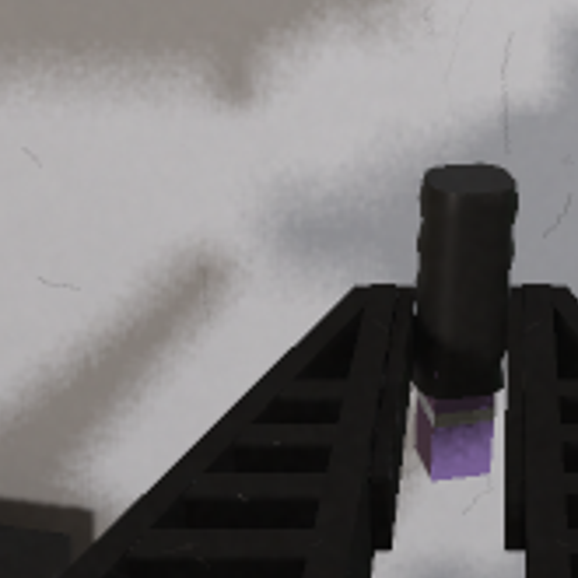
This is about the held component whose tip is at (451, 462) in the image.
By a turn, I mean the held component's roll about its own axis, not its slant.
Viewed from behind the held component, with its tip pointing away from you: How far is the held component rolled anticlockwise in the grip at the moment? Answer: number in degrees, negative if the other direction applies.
+18.7
